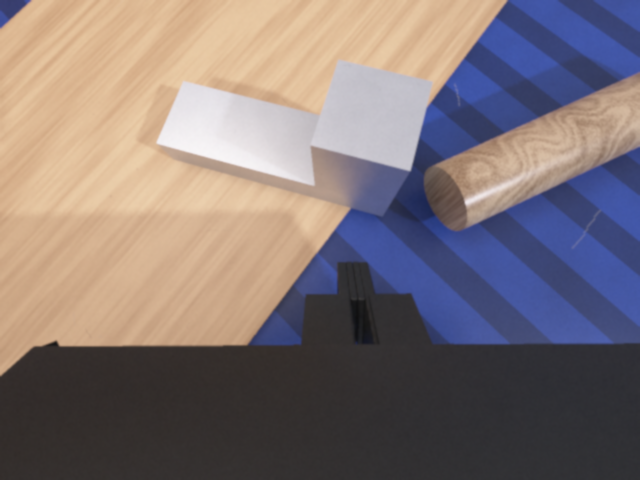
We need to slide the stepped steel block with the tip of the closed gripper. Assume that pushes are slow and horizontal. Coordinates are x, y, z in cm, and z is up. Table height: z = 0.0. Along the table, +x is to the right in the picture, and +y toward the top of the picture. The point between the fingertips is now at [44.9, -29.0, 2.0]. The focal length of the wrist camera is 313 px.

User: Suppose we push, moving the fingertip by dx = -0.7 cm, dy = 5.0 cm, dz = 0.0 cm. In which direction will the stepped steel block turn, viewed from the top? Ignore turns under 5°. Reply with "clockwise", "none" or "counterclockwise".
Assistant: counterclockwise
